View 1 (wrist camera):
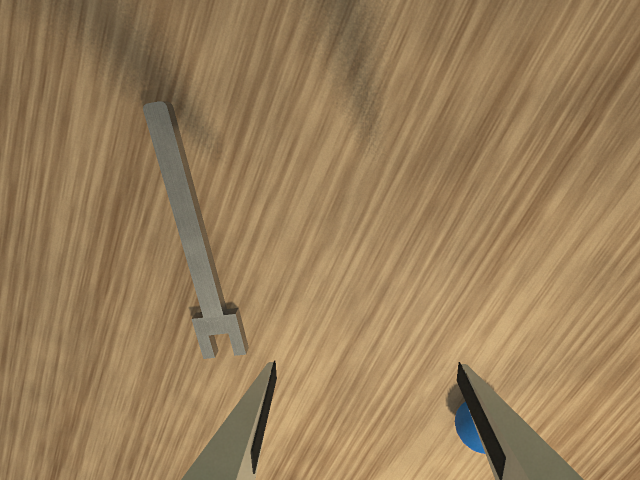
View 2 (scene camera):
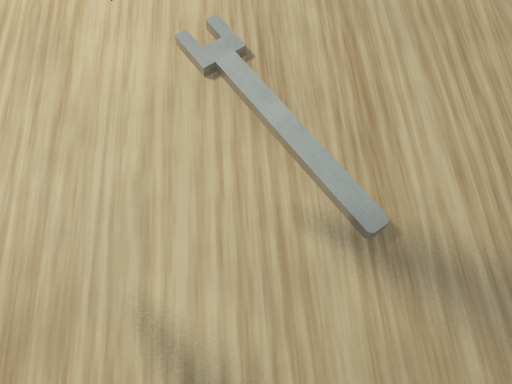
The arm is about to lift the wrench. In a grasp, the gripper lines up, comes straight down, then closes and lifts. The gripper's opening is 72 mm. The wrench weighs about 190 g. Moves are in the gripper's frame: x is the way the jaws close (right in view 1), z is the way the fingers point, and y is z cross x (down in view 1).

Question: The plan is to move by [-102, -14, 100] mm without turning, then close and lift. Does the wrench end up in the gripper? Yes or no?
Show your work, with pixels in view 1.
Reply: Open fingertips: [145, 251] and [253, 250]
Their height above the table: 4 mm
Way in: clear.
The fingers overlap it by 4 mm from their tips.
Width at the pads: 14 mm
Once gripped, the pads press on it about 5° from head-on.
Weight: about 190 g
Center of mass: [198, 253], 2 mm horizontally from the middle of where it's gripped
The pads can hold that.
Answer: Yes
